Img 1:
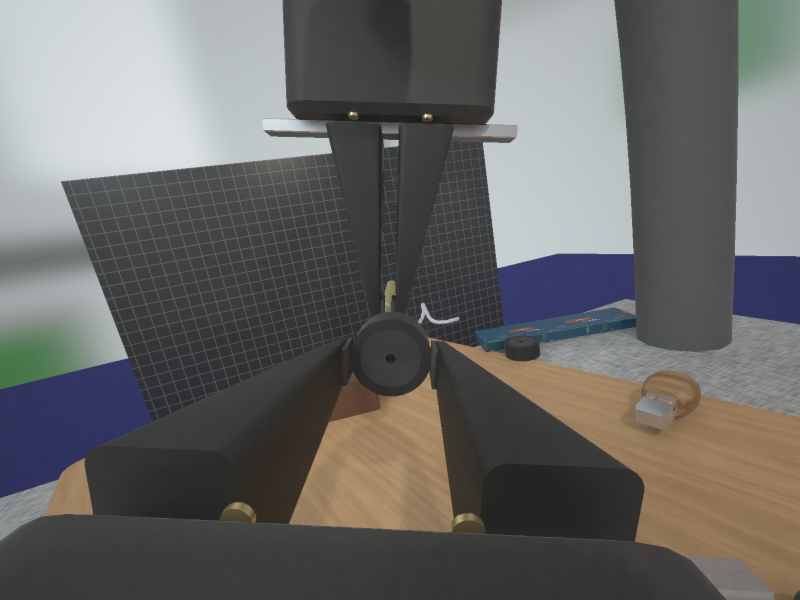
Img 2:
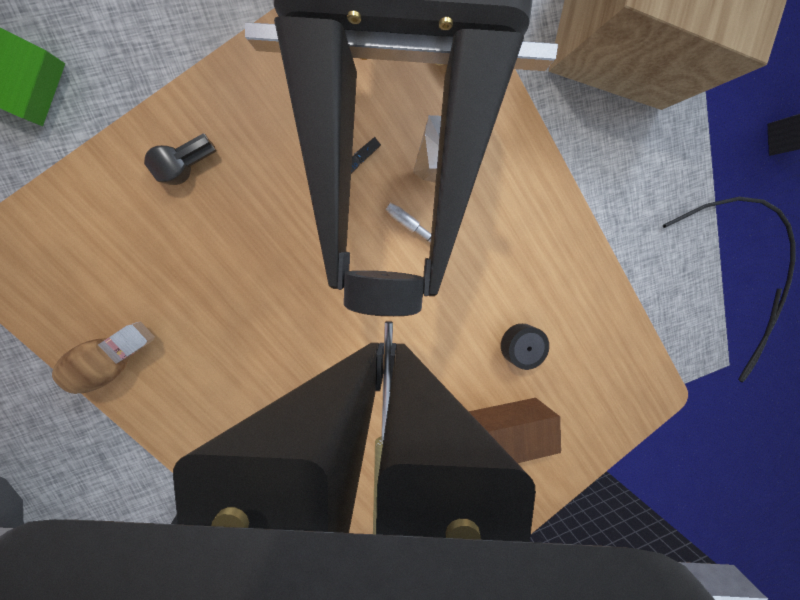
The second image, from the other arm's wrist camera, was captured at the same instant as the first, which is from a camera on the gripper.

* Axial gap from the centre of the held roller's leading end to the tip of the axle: 6 mm
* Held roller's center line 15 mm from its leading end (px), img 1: (390, 358)
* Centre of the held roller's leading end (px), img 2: (382, 307)
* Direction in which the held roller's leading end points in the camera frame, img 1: [0.03, -0.19, 0.98]

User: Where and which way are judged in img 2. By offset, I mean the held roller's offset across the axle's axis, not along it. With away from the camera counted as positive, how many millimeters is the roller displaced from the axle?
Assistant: 3 mm

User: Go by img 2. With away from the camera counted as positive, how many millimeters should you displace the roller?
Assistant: -3 mm
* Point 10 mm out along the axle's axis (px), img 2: (389, 299)

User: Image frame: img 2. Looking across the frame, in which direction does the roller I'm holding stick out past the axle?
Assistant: To the left.

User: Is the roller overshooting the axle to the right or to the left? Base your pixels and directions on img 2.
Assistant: left

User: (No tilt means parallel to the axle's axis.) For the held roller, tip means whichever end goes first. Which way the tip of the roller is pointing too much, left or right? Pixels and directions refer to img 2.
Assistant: It points too much to the left.
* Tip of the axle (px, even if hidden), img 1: (386, 338)
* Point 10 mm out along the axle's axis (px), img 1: (385, 345)
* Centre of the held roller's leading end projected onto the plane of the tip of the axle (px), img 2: (382, 319)
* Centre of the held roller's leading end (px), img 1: (392, 347)
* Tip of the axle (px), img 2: (388, 320)
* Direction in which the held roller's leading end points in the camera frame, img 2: [-0.07, 0.98, 0.18]
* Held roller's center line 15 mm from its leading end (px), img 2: (384, 275)
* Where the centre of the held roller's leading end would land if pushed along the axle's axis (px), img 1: (392, 343)

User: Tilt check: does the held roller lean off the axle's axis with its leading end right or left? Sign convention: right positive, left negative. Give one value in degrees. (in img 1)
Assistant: 2.4

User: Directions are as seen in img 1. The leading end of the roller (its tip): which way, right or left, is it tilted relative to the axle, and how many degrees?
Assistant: Right, 2.4°
